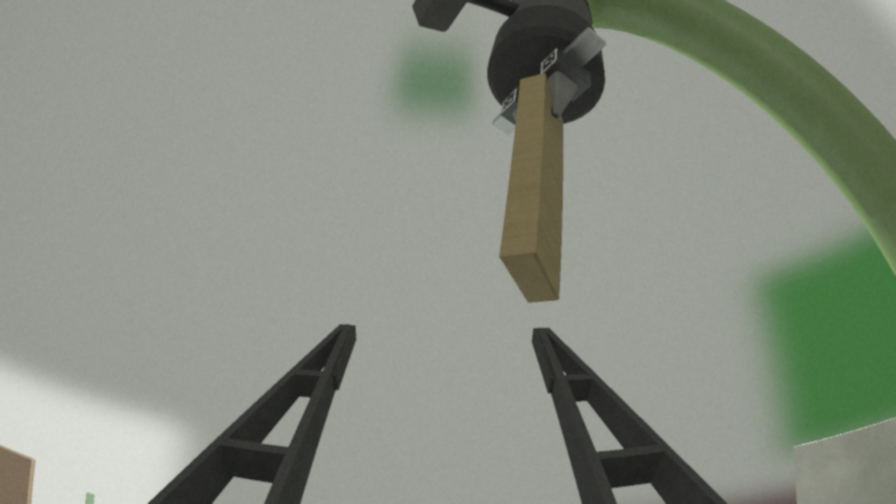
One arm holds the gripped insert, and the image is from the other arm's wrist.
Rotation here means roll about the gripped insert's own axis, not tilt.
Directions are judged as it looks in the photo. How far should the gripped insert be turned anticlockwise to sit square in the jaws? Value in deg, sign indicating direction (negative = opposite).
+32
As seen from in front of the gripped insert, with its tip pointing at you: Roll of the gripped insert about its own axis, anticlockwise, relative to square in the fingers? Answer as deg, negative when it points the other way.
-32
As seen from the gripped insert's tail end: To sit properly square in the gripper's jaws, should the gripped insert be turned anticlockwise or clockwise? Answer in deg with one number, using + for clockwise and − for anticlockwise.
+32
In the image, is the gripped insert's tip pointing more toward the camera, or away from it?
toward
